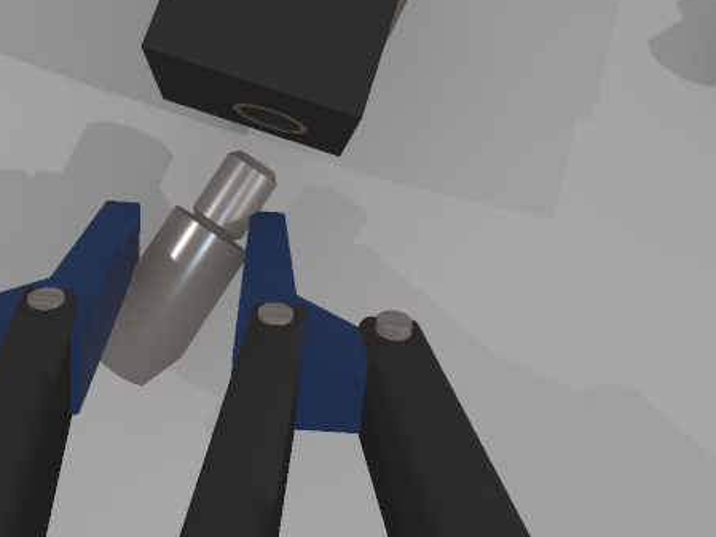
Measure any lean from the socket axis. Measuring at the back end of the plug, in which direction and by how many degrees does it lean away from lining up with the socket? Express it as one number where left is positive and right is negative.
+14.9°
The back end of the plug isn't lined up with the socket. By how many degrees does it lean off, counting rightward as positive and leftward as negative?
-14.9°
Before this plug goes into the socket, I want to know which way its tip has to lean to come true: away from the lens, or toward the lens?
Away from the lens
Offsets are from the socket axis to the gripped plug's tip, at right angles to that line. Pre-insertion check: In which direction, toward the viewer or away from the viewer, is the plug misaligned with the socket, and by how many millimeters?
Away from the viewer, 7.0 mm
